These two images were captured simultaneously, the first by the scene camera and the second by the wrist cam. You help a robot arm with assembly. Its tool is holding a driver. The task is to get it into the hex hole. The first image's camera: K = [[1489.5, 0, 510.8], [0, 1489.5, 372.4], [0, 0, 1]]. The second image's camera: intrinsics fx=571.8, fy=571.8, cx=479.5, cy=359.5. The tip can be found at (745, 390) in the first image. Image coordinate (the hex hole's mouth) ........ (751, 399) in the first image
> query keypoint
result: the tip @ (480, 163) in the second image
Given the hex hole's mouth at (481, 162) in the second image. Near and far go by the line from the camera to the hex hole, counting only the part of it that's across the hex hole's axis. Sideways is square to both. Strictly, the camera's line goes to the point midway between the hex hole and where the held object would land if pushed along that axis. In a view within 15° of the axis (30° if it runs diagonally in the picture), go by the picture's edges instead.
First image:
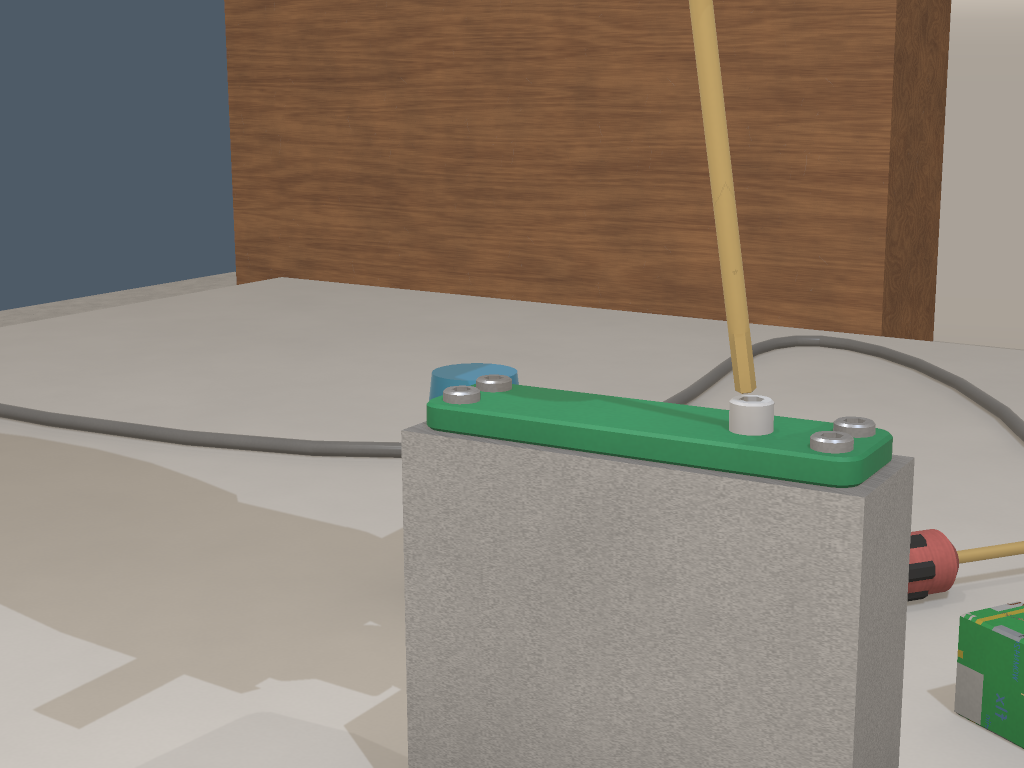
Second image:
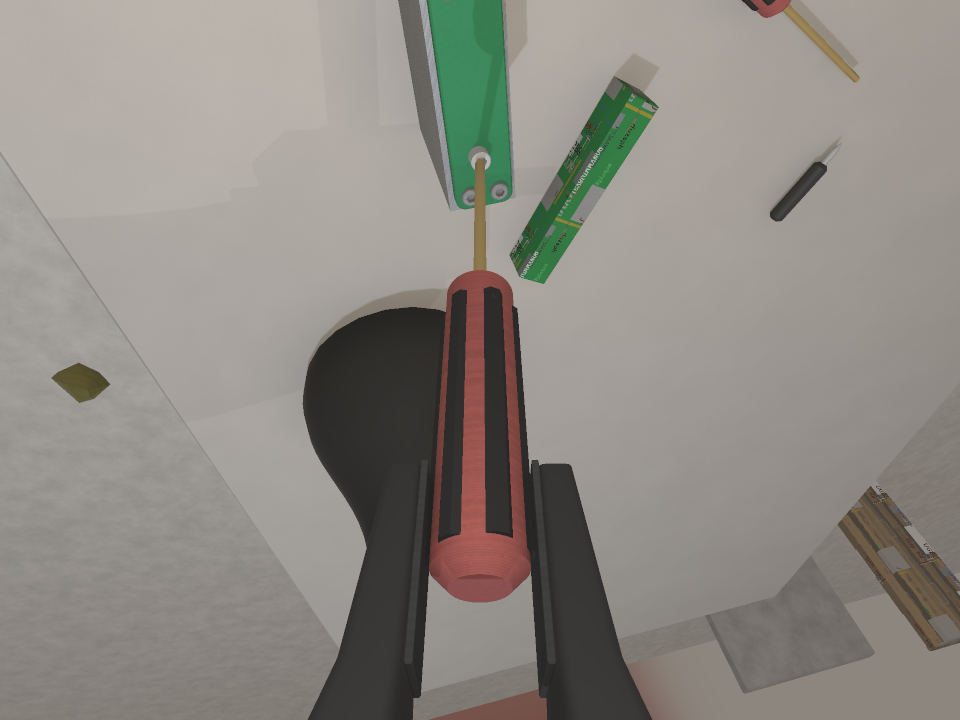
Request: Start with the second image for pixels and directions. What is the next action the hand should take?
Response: Tilt the driver's tail end 11 deg right and 7 deg to the far side, pivoting on its tip. Turn it 6 deg counterclockwise, as seen from its tail end. Shift the driver 0.9 mm to the far side. Then guide it straight in.

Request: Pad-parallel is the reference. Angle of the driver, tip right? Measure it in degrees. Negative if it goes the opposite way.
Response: 0
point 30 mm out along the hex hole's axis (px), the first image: (757, 204)
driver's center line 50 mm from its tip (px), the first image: (708, 69)
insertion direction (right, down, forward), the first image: [0.01, 0.98, 0.20]
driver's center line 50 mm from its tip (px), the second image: (480, 247)
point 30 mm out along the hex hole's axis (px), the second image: (504, 209)
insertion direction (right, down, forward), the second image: [-0.23, -0.70, 0.68]
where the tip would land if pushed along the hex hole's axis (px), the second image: (479, 161)
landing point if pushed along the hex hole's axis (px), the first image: (745, 399)

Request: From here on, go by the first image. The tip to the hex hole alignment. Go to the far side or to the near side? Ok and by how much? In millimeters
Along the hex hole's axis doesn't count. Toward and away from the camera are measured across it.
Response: far side, 0.5 mm

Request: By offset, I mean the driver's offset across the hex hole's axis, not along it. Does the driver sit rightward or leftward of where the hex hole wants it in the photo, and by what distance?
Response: Leftward, 0.9 mm

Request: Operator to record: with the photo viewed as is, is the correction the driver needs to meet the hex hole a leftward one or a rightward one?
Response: Rightward

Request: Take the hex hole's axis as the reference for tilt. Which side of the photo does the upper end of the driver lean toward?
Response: The left.

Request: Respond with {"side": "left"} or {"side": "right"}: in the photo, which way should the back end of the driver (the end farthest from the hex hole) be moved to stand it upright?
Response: {"side": "right"}
